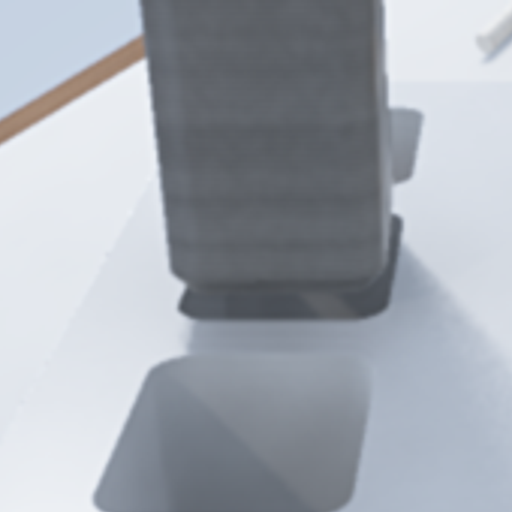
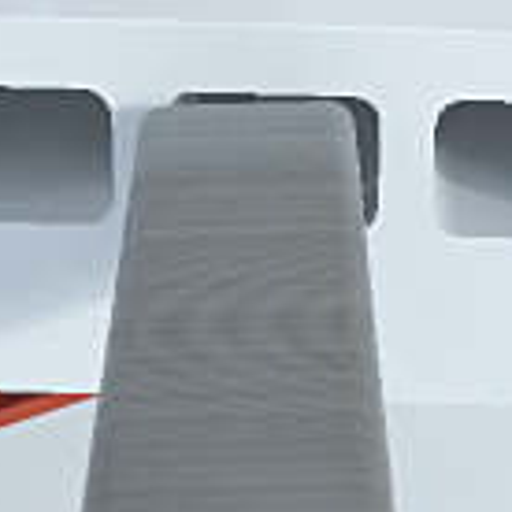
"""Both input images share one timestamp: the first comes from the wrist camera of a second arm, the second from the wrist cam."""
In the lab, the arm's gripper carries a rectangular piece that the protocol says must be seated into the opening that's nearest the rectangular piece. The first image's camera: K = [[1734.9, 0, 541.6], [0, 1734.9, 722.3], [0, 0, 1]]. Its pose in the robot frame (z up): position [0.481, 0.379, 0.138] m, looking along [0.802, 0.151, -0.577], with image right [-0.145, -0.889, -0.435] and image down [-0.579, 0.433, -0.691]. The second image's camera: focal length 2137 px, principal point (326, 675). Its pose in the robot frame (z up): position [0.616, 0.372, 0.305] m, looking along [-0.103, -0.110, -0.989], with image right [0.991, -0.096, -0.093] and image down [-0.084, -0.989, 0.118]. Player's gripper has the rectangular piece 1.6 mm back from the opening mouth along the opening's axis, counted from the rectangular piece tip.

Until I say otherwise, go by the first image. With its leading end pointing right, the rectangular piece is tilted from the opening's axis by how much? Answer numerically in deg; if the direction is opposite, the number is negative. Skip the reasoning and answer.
-0.6
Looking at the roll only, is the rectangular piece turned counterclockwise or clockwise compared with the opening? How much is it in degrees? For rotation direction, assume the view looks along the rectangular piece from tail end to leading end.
2.5 degrees counterclockwise
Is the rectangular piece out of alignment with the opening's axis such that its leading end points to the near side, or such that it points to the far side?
Near side
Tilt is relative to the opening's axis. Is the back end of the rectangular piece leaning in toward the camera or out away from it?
away
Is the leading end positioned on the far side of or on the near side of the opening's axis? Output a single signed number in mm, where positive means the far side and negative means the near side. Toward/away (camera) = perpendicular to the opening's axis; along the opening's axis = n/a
-2.1
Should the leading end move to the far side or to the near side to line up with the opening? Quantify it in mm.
2.1 mm to the far side
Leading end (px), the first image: (289, 250)
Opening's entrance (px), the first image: (296, 261)
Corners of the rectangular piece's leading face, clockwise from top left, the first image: (221, 212), (377, 211), (366, 292), (188, 294)
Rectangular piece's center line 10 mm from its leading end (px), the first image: (277, 90)
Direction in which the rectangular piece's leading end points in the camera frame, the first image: [0.00, 0.85, 0.53]
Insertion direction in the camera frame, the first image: [0.00, 0.81, 0.58]
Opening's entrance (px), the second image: (272, 163)
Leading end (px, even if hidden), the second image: (248, 167)
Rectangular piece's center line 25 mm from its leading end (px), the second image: (246, 269)
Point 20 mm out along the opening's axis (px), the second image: (259, 242)
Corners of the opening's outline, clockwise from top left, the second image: (164, 90), (382, 97), (377, 234), (167, 227)
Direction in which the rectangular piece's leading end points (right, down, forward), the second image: [-0.02, -0.54, 0.84]
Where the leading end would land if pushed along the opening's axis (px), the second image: (250, 162)
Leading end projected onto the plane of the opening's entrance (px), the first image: (291, 273)
